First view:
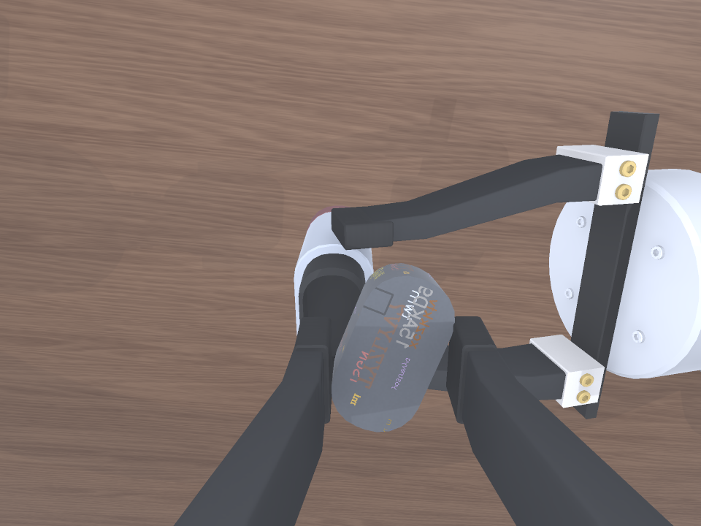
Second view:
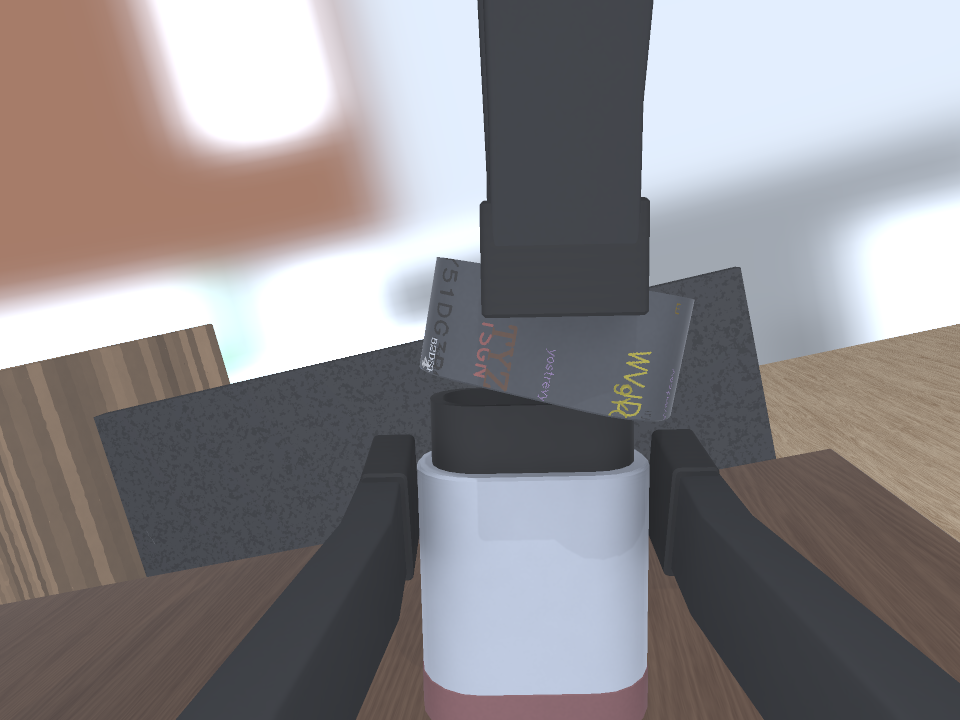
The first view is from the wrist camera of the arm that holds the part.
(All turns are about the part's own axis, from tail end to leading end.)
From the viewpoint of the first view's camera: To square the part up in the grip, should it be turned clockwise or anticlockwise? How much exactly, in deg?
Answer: Anticlockwise, 22 degrees
